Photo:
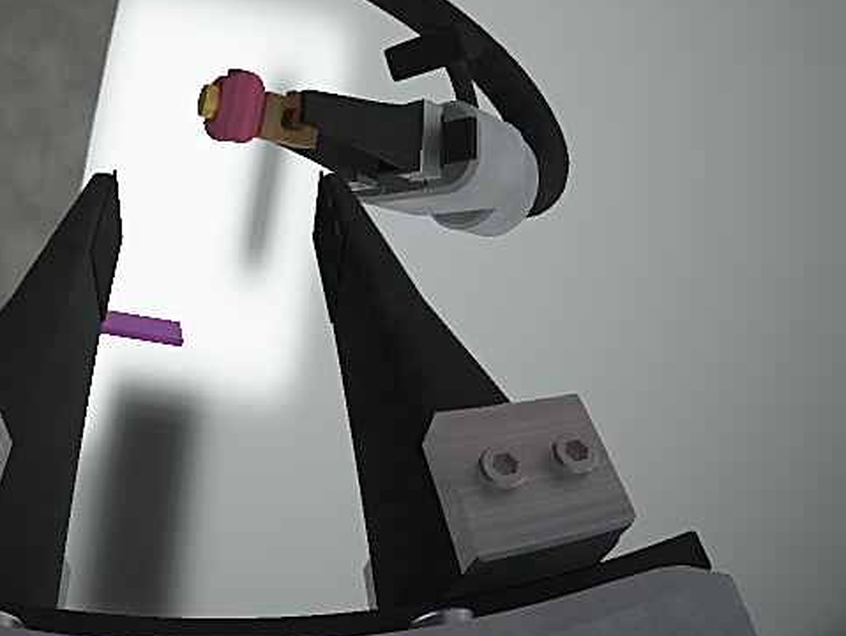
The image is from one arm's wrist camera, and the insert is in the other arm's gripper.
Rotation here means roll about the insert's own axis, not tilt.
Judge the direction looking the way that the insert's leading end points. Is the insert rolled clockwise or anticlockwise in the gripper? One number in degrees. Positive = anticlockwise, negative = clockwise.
12.4
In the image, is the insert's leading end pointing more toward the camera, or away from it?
Toward
